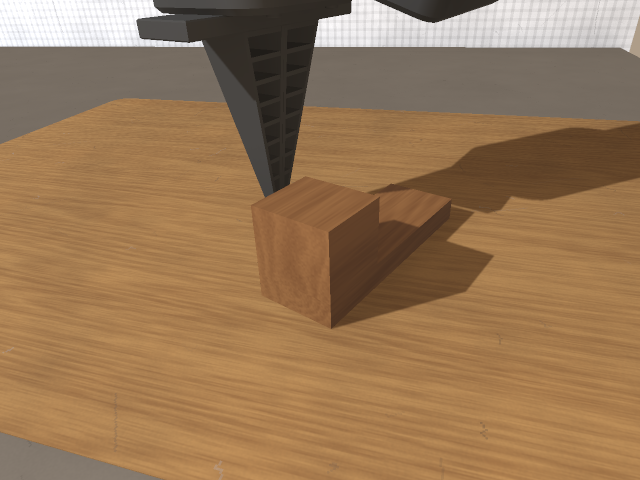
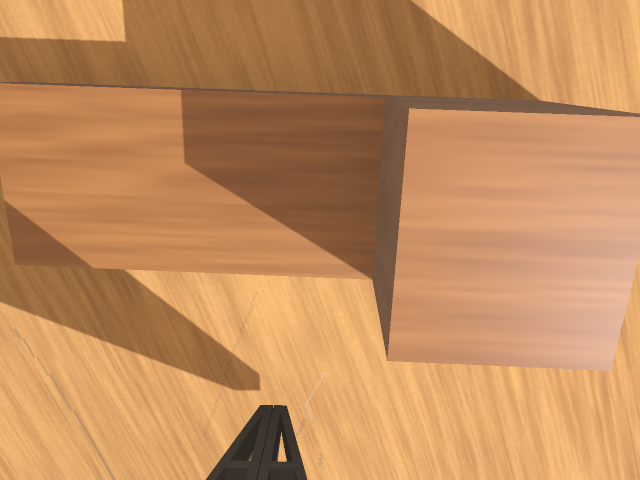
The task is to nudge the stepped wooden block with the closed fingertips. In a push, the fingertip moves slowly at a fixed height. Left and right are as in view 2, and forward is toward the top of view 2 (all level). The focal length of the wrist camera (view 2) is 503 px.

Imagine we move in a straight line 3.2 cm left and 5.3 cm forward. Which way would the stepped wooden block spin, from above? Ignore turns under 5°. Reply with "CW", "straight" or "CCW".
CW
